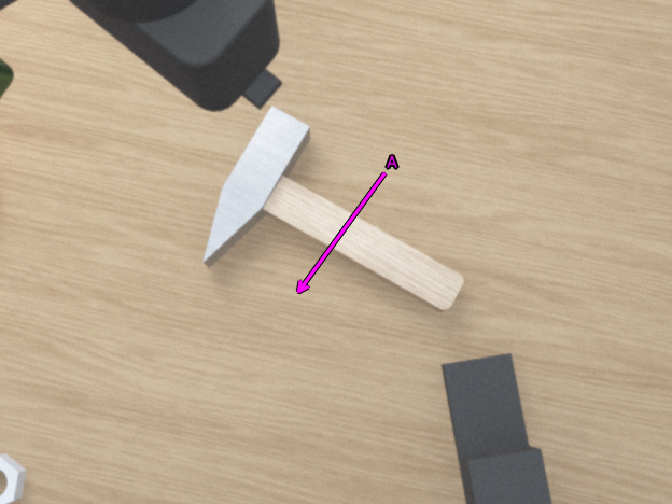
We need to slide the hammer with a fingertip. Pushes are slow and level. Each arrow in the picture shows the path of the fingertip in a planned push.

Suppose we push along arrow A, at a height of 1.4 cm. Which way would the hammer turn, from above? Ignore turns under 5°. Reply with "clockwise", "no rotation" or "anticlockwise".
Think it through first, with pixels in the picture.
The push goes from [384, 174] to [298, 291].
In the picture, it goes mostly down.
The center of mass is at [265, 183].
The push's line passes right of the center of mass.
Pushing down, right of the center of mass, turns it clockwise.
Answer: clockwise
